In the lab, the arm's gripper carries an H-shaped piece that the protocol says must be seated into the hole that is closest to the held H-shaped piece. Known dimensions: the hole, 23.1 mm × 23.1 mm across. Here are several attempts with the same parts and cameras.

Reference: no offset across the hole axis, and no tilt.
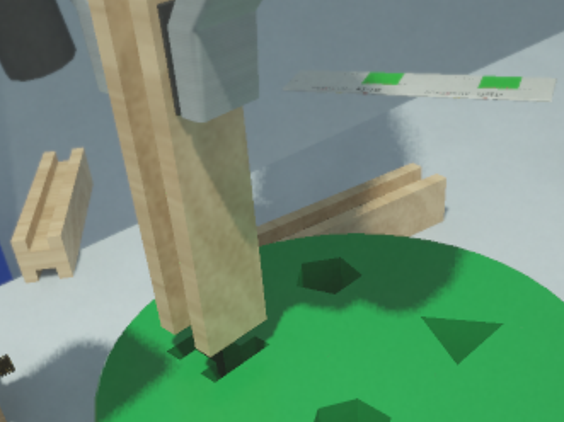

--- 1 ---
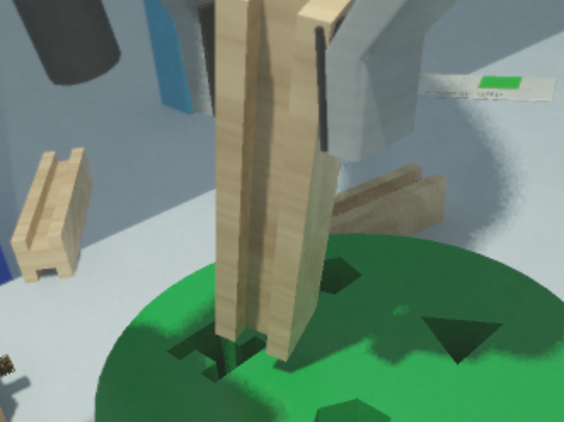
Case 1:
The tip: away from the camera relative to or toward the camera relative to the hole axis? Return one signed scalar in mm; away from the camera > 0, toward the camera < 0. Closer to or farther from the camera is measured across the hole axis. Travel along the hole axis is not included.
-4

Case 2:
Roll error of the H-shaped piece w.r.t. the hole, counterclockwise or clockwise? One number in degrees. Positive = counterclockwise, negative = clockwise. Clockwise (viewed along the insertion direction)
21

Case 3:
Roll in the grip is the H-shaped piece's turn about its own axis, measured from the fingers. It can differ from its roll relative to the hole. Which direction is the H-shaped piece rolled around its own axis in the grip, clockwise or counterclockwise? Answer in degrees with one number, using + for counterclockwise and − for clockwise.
21

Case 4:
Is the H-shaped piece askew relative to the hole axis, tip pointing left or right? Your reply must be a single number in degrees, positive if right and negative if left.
-7
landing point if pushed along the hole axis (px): (269, 349)
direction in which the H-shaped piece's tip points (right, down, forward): [-0.04, 0.64, 0.77]

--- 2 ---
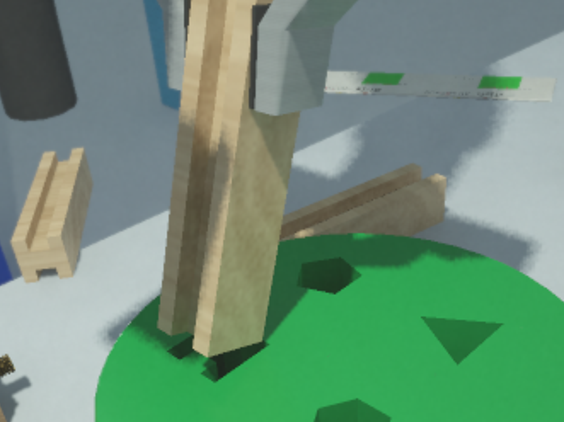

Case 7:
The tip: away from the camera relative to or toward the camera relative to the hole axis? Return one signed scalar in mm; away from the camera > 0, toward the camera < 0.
-1

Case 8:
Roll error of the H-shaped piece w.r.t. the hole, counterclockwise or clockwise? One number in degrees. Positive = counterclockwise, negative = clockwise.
2

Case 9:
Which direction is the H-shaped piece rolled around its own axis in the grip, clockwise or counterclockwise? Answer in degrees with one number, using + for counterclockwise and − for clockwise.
0

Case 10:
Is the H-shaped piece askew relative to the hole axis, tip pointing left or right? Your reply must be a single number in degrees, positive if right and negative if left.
-16
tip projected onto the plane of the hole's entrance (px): (212, 349)
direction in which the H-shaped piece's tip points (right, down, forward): [-0.14, 0.91, 0.39]

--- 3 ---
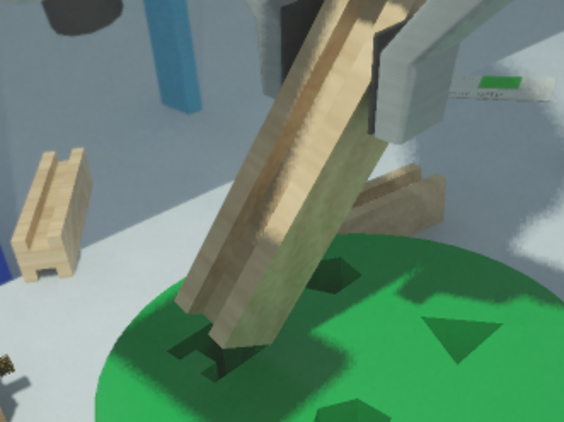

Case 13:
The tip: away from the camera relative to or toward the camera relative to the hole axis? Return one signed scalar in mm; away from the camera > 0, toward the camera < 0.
-4

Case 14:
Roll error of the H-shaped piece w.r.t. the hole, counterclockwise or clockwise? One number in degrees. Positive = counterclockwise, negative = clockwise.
0

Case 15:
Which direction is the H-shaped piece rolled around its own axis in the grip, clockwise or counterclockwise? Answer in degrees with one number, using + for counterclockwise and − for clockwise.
1

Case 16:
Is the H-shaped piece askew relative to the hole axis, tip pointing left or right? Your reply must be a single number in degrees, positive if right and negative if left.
-34
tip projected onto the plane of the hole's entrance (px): (228, 354)
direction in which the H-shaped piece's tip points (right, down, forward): [-0.45, 0.80, 0.39]

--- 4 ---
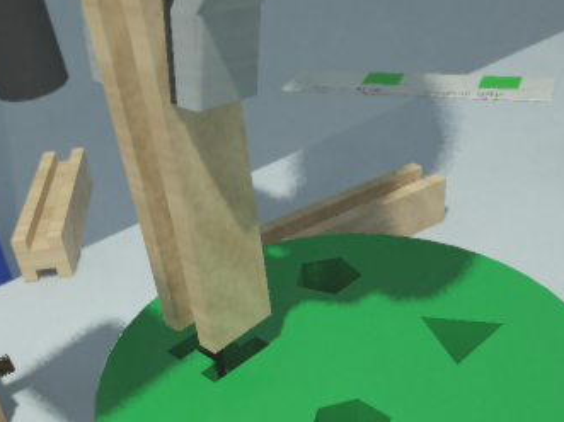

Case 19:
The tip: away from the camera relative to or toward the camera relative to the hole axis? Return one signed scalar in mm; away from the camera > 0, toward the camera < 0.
-2

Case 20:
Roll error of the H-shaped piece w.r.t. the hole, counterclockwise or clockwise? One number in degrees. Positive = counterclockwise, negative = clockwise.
0

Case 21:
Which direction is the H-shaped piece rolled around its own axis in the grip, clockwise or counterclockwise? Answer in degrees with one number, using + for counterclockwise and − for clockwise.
0

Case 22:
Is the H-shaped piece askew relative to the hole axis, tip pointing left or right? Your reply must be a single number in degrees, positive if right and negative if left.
2
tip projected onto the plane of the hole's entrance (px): (223, 350)
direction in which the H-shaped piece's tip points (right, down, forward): [0.13, 0.78, 0.61]

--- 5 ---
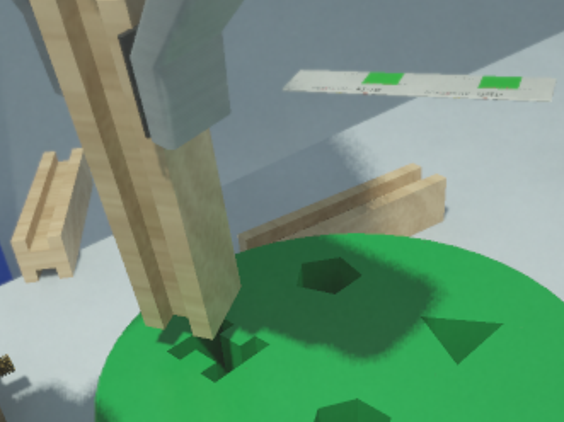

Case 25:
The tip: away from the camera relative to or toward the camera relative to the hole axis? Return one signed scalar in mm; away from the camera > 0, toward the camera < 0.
8

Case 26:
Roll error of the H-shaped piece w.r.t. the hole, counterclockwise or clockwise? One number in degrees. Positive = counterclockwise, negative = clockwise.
24

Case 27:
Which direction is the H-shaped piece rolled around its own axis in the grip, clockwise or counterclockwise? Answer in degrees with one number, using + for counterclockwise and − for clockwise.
24

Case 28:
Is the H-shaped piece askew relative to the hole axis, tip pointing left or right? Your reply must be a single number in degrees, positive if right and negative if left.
3
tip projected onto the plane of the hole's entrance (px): (199, 334)
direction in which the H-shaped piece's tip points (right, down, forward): [0.13, 0.67, 0.73]

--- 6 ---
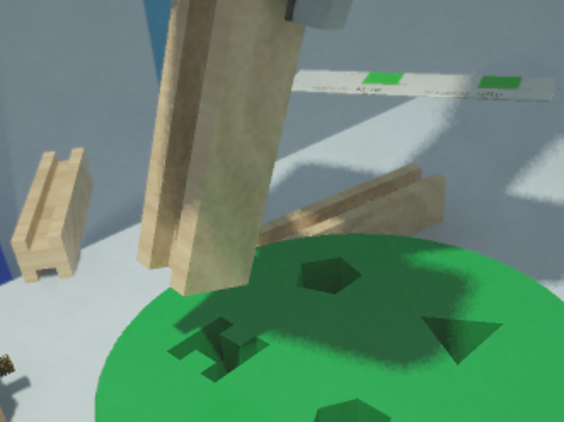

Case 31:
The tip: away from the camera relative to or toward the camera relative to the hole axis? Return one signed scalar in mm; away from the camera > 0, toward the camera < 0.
-2

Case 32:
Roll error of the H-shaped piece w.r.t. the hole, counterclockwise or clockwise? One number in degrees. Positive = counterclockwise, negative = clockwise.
-3

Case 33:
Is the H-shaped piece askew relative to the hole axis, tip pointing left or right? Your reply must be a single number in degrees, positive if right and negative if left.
-19
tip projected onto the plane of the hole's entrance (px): (207, 354)
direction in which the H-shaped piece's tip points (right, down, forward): [-0.20, 0.86, 0.46]

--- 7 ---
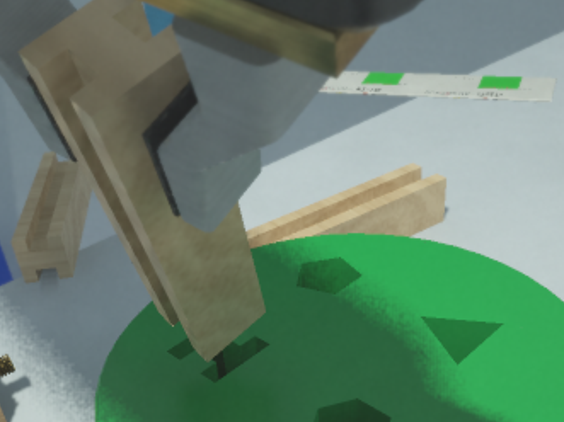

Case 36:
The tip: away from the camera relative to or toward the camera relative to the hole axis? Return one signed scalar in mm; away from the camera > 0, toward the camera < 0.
-2

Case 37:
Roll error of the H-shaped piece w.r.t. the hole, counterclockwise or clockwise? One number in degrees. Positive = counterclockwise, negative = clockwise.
-5

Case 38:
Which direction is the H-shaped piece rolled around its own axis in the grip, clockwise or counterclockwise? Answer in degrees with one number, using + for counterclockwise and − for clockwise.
-13

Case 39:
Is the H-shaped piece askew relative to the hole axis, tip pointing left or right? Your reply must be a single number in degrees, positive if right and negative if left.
6
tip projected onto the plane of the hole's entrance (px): (218, 351)
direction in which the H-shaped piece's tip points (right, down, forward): [0.13, 0.44, 0.89]
